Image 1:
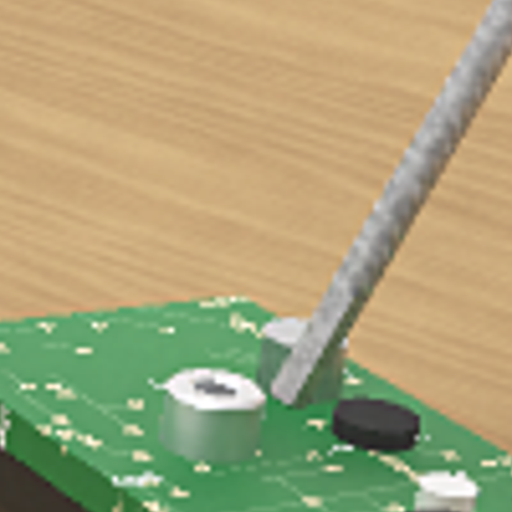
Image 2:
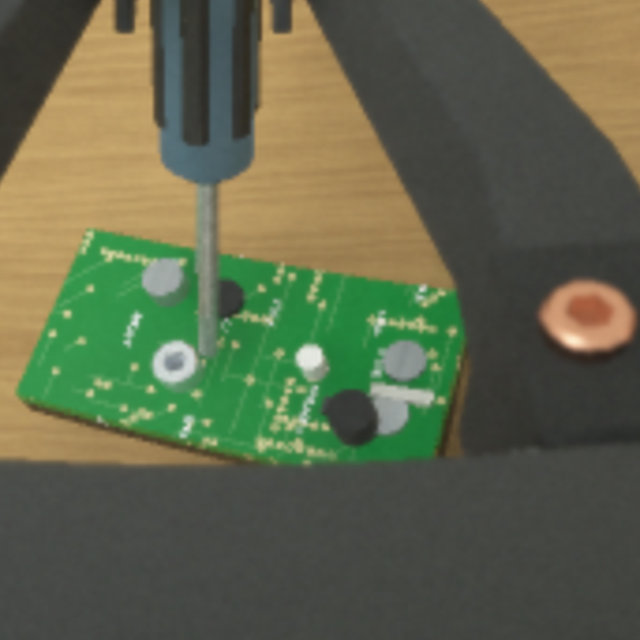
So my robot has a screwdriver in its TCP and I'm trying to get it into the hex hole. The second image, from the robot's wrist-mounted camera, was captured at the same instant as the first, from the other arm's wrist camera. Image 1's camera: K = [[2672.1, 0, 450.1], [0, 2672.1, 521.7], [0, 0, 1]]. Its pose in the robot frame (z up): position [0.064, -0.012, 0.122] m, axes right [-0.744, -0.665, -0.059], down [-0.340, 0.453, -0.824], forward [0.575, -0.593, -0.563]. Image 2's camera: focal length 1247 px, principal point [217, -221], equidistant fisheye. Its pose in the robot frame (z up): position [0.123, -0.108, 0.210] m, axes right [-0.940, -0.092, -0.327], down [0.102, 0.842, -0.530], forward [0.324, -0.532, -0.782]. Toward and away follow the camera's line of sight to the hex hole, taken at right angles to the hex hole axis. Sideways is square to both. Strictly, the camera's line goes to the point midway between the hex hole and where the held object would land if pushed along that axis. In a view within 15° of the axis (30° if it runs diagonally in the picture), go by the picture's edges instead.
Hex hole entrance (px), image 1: [216, 386]
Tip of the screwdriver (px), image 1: [286, 401]
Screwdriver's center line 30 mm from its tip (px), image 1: [483, 59]
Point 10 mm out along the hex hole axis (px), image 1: [234, 265]
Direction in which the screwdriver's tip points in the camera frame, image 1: [-0.50, 0.84, 0.22]
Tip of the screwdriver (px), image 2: [208, 351]
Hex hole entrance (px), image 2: [174, 360]
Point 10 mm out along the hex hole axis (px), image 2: [156, 336]
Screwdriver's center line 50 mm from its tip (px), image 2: [206, 113]
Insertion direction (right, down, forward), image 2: [0.25, 0.75, 0.61]
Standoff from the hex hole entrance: 0.6 mm
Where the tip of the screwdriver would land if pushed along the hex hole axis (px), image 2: [209, 353]
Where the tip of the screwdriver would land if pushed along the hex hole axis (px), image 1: [285, 408]
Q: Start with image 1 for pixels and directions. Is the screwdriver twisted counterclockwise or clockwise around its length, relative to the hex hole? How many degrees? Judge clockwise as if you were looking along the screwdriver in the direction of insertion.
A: Can't tell exactly from this view: probably between 32° clockwise and 20° counterclockwise. I'd look again from closer, or from another side.
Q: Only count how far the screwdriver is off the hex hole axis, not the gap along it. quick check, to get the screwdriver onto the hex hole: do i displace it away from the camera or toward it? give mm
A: away from the camera, 2.5 mm
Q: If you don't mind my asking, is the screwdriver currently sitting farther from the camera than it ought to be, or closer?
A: closer
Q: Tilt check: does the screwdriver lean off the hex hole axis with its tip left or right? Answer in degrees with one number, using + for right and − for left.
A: -21
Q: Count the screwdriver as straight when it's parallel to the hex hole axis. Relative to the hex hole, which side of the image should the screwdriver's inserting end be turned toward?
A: Right
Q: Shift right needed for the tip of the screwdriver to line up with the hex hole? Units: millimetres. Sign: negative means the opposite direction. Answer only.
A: -5.4
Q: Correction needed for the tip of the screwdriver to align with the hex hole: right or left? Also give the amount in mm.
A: Left, 5.4 mm
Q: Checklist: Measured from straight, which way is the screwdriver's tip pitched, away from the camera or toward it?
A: The tip is pitched 8° toward the camera.
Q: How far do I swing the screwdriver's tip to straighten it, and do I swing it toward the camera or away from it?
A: 8°, away from the camera
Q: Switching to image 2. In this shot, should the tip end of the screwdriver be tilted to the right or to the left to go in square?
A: It should be tilted to the right.
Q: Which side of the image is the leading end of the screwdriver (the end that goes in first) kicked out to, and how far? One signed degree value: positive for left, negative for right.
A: 21°
